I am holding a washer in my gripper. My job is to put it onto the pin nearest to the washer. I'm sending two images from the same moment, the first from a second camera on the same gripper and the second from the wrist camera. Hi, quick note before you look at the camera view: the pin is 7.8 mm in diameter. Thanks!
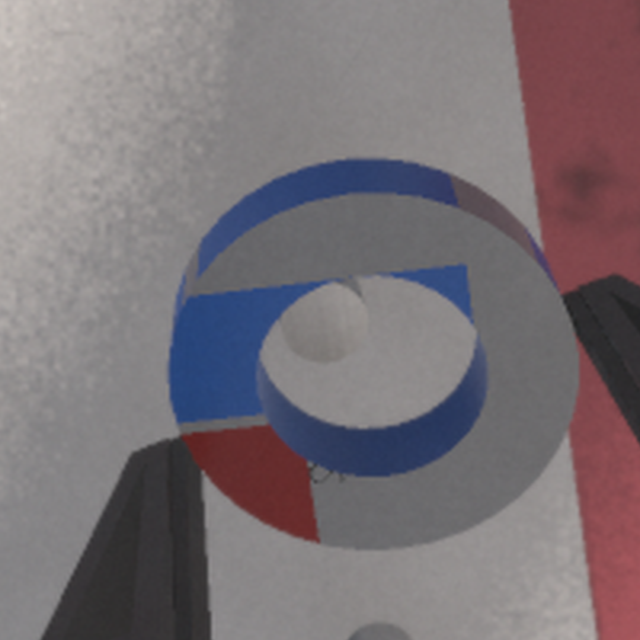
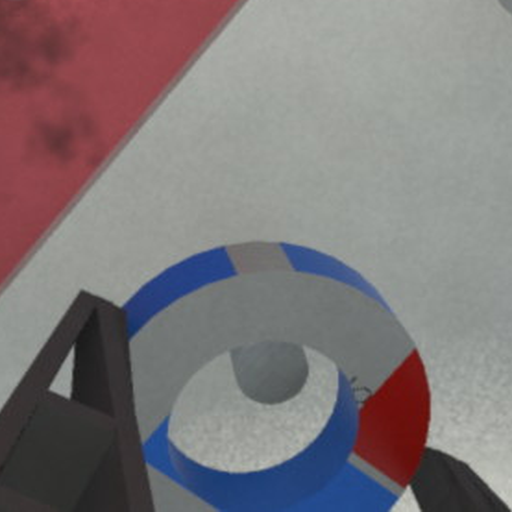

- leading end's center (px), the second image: [248, 391]
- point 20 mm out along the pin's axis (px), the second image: [304, 491]
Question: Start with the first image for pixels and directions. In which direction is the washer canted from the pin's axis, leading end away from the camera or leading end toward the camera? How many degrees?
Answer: 3° toward
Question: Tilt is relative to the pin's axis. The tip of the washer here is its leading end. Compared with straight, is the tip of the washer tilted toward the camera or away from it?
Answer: The tip is tilted 3° toward the camera.
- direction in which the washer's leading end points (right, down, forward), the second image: [-0.11, -0.25, 0.96]
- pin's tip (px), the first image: [324, 322]
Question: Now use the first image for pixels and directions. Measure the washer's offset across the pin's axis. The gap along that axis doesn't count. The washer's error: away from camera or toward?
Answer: Toward the camera.
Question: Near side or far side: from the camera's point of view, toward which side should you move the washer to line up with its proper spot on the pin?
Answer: Far side
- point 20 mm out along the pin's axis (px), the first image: [353, 448]
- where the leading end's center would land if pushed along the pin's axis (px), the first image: [357, 305]
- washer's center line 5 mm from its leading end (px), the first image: [370, 367]
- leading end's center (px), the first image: [366, 333]
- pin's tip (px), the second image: [271, 371]
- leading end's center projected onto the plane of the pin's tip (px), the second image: [241, 363]
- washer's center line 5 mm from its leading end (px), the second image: [259, 419]
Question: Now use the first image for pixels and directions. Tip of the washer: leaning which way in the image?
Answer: Right
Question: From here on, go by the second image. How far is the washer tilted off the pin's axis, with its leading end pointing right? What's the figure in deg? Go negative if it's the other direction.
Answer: -5
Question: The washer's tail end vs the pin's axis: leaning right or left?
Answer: right
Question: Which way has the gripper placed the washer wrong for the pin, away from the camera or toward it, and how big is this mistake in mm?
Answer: Toward the camera, 1.8 mm.
